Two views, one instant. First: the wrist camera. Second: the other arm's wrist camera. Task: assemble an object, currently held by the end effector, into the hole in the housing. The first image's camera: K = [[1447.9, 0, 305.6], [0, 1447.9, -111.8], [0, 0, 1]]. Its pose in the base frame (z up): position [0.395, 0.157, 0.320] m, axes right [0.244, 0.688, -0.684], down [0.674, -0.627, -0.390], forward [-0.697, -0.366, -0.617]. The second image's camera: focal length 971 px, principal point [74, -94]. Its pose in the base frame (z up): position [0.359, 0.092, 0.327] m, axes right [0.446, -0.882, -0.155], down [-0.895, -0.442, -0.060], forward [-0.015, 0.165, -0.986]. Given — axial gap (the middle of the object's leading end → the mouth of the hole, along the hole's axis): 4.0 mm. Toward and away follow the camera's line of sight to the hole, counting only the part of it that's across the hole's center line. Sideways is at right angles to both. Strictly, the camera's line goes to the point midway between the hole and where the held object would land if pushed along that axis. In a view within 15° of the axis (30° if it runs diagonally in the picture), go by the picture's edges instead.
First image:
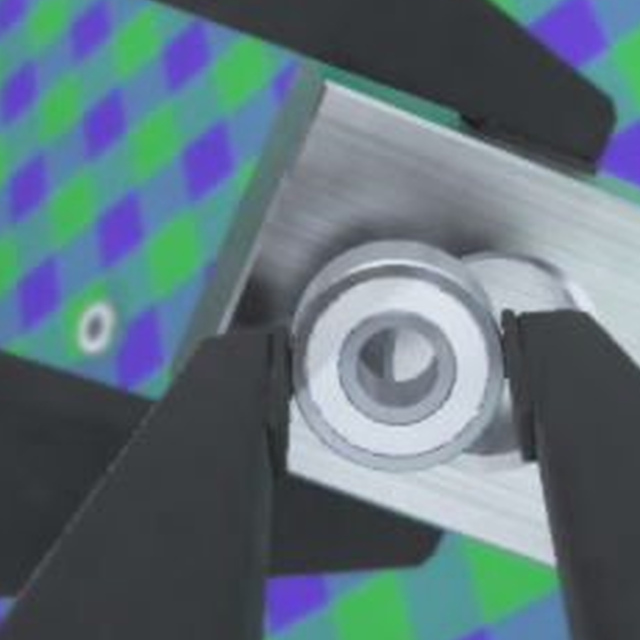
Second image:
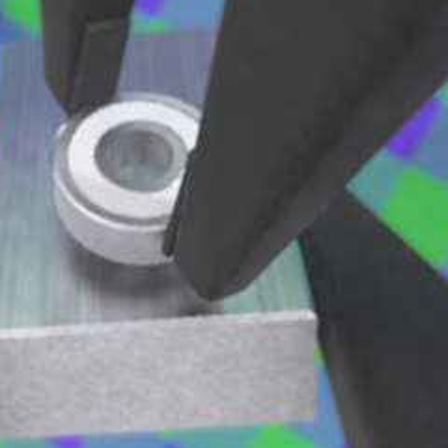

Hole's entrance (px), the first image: [495, 362]
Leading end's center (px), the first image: [396, 342]
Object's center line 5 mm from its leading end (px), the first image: [396, 363]
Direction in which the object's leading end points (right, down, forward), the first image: [0.05, -0.06, 1.00]
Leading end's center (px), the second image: [140, 190]
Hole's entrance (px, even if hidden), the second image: [134, 152]
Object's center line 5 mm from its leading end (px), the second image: [140, 160]
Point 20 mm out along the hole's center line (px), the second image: [121, 15]
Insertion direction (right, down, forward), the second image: [0.10, 0.89, 0.44]
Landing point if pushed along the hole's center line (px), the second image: [142, 217]
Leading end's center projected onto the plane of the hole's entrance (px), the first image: [388, 326]
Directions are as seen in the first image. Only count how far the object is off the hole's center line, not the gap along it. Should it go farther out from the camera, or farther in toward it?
Farther out from the camera, 9 mm.
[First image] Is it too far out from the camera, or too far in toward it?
Too far in toward the camera, 9 mm.
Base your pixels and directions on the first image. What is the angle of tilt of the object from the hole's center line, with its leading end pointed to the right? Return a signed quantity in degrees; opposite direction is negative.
9
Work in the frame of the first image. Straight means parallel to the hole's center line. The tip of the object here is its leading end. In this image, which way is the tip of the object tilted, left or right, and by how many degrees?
Right, 9 degrees
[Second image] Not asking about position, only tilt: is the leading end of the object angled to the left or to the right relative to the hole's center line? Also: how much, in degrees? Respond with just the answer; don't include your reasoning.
Left, 4 degrees
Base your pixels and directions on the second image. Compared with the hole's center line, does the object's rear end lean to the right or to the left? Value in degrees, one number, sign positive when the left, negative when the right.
-4
